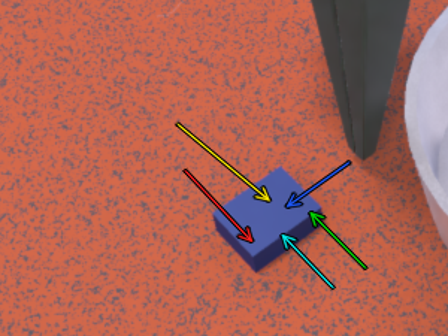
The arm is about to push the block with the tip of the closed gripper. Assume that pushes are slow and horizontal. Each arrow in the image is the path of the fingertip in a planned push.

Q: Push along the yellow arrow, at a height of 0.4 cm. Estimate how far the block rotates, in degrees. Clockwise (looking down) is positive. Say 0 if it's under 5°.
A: 12
